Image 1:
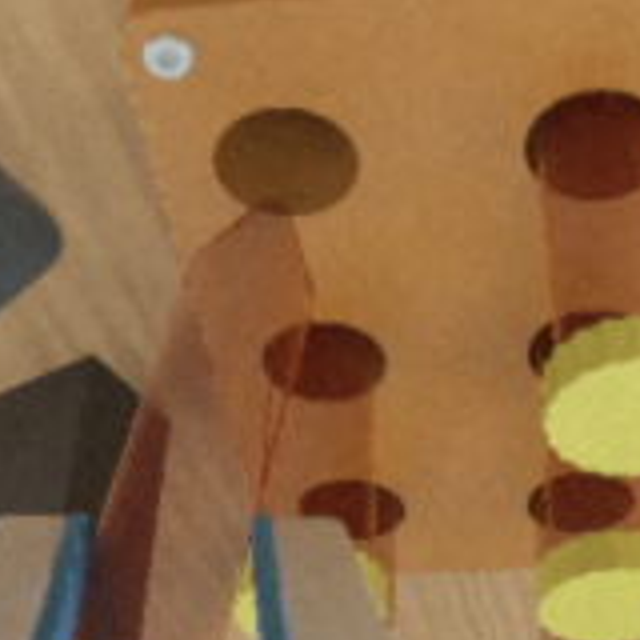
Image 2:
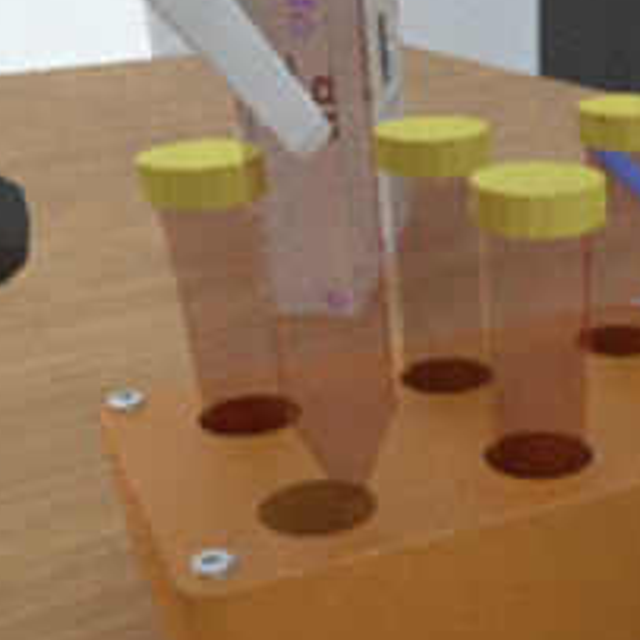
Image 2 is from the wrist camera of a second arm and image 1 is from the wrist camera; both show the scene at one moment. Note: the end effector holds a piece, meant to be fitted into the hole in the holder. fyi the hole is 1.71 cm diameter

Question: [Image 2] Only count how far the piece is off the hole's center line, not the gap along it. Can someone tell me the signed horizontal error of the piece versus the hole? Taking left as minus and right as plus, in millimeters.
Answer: +5.1 mm

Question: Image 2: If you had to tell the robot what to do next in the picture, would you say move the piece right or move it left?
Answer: I'd say move it left.

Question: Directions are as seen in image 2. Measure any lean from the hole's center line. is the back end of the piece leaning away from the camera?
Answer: no

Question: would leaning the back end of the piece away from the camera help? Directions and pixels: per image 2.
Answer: yes
